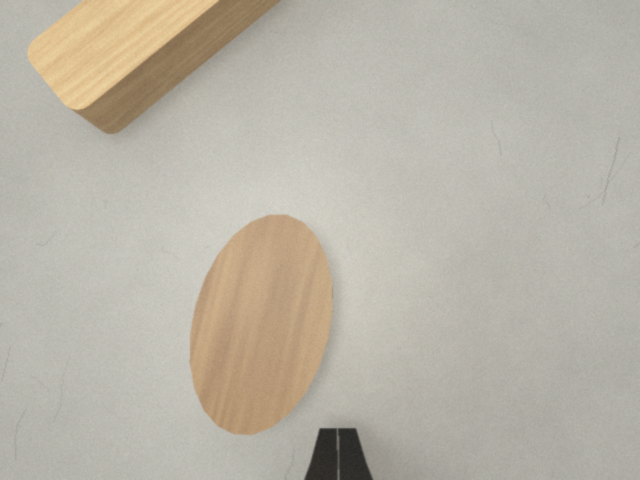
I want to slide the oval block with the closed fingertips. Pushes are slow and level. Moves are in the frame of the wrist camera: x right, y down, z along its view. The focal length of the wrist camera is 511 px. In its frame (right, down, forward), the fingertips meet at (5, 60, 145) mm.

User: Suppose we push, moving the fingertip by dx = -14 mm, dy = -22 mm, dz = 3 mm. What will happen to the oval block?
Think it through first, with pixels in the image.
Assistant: The push goes from (338, 453) to (290, 371).
In the image, it goes mostly up.
The center of mass is at (264, 321).
The push's line passes through the center of mass.
Pushing up, through the center of mass, slides it with almost no turn.
Answer: It slides along with almost no turn.
